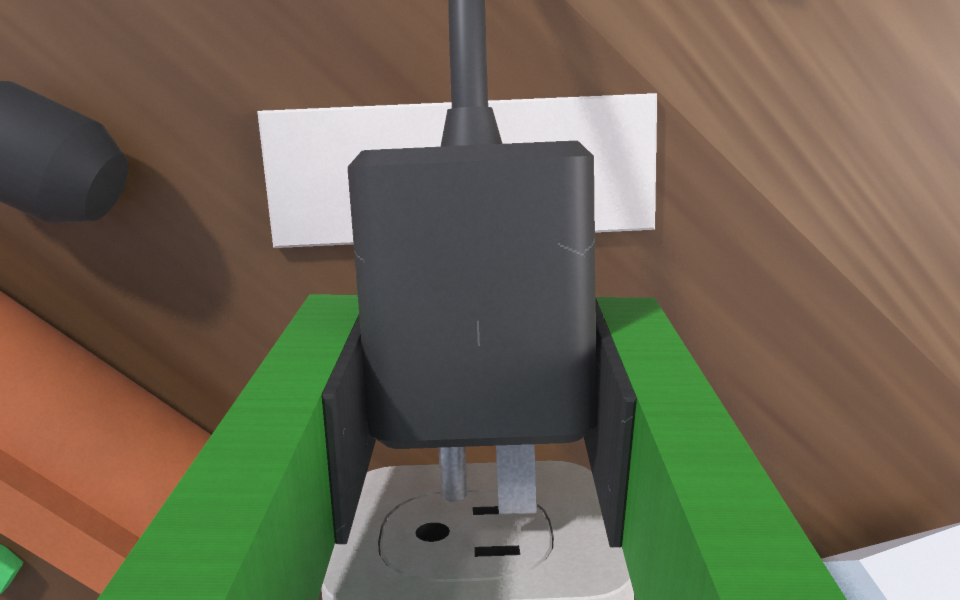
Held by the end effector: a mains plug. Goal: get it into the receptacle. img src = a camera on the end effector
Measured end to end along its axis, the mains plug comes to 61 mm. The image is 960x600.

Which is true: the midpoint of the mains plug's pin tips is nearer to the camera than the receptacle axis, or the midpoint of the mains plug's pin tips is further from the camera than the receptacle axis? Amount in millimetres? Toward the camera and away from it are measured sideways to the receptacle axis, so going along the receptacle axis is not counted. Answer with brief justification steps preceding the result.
Tip at (487, 495), receptacle at (466, 530)
Gap along the axis ≈ 5.2 mm
Pushed straight in, it lands at (487, 521)
Its miss has a component of 8.3 px further from the camera
Scale that way ≈ 3.14 px/mm
Offset = 8.3 / 3.14 = 2.6 mm
=> further, 2.6 mm
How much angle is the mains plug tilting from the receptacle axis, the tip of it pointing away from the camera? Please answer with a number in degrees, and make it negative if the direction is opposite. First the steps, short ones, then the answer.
If it were straight, the mains plug would be seen about 60° from end-on
It's seen about 63° from end-on
Its tail end leans 63 - 60 = 3° further from the camera, so its tip points nearer to the camera
=> -3
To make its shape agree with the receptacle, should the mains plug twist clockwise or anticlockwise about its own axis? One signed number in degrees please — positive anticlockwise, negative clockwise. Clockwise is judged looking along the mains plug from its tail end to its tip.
3
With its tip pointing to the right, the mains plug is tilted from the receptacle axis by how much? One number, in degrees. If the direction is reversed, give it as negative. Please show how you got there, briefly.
Tip at (487, 495)
50 mm back along its center line: (474, 213)
If it were straight, that would be at (481, 214)
The difference has a component of 7.1 px to the left
At about 6.16 px/mm, that's 7.1 / 6.16 = 1.2 mm
Its tail end leans asin(1.2 / 50) = 1° that way, so its tip points to the right
=> 1
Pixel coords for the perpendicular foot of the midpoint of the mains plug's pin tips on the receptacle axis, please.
(465, 504)
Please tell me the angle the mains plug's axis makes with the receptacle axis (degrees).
3 degrees
